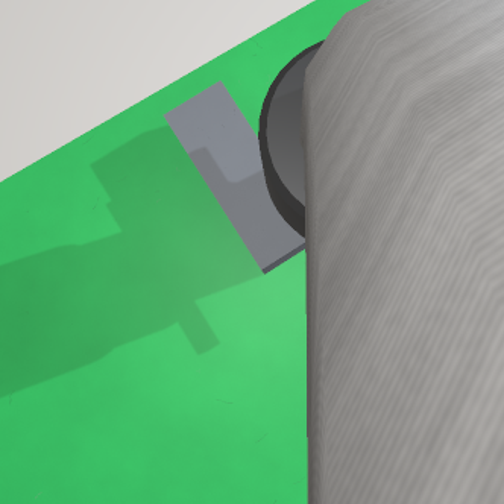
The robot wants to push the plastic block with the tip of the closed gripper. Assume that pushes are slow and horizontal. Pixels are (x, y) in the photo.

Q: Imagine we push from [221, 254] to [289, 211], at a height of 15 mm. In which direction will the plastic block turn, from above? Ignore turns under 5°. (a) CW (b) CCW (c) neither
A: b
